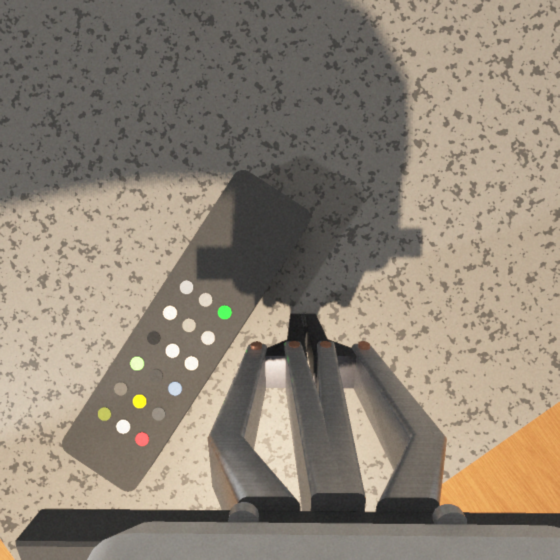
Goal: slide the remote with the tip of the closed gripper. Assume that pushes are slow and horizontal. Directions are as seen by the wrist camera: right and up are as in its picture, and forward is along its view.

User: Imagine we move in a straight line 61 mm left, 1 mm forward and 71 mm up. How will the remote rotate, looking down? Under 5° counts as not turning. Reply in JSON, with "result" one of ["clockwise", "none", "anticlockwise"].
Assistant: {"result": "anticlockwise"}
